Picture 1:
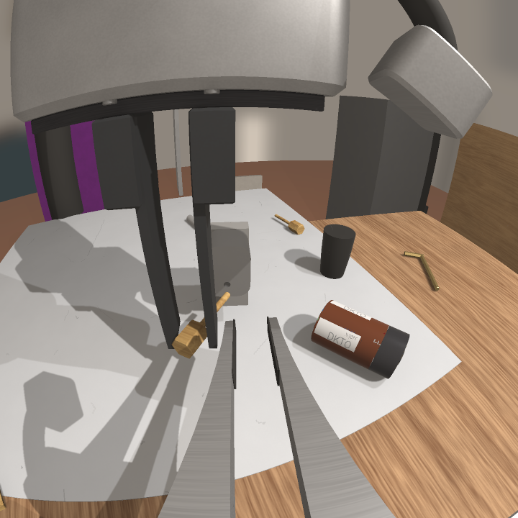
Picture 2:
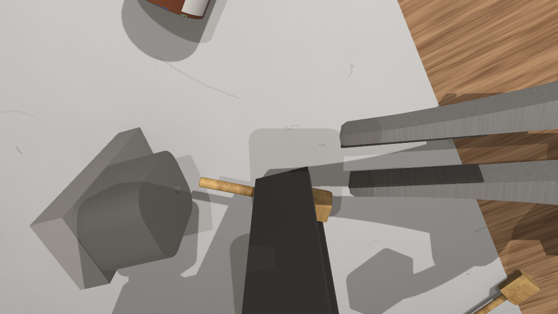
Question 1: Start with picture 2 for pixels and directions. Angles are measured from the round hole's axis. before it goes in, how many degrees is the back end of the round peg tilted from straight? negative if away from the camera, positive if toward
-12.9°
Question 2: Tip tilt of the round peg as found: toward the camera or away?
As found, the tip is tilted 12.9° toward the camera.
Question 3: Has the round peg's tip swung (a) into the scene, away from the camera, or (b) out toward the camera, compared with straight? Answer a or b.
b
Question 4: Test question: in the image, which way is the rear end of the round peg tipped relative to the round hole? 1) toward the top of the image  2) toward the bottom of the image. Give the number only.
2
